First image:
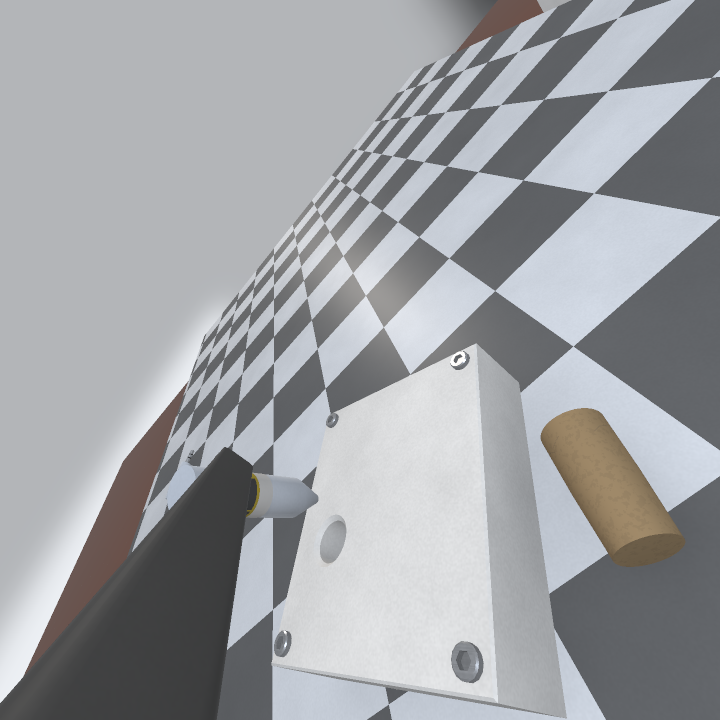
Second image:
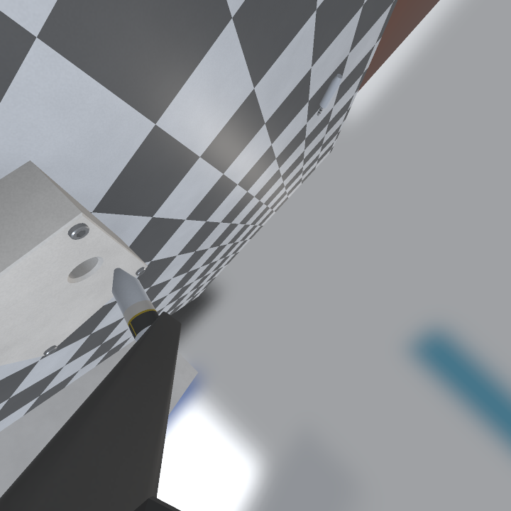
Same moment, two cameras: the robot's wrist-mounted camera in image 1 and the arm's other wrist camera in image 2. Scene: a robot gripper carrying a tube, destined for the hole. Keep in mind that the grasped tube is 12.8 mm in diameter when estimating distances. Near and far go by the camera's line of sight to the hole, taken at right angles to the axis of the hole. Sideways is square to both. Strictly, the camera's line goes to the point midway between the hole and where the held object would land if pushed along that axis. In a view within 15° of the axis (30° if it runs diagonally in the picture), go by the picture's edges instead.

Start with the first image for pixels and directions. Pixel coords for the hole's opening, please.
[329, 539]
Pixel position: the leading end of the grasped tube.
[315, 499]
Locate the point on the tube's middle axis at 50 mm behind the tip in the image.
[185, 490]
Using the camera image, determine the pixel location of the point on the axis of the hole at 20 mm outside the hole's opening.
[279, 519]
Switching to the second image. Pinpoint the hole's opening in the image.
[86, 269]
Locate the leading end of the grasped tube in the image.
[117, 269]
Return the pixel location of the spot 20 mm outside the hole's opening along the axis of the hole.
[117, 301]
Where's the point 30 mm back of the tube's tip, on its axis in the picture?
[142, 317]
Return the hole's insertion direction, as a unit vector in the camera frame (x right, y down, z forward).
[-0.72, -0.69, 0.06]
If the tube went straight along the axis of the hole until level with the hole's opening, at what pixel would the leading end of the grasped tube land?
[111, 264]
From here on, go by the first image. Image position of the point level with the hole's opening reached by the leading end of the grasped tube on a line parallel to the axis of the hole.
[323, 503]
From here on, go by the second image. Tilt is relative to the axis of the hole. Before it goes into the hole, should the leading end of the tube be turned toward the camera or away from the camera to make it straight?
toward
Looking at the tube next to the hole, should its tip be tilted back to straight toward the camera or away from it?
Its tip should be tilted back toward the camera.
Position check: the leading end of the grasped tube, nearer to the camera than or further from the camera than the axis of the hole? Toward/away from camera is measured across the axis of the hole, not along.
further
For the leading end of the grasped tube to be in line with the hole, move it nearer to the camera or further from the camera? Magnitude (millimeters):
nearer, 12.2 mm
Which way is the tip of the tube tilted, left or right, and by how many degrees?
Right, 13 degrees
